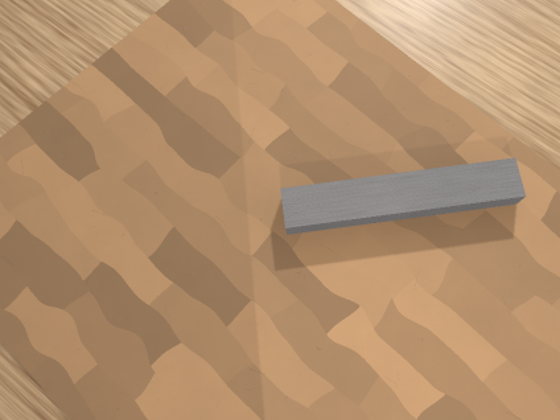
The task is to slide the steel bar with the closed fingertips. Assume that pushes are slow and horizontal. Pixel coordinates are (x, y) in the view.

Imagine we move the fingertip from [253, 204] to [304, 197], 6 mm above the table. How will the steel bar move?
It slides along with almost no turn.
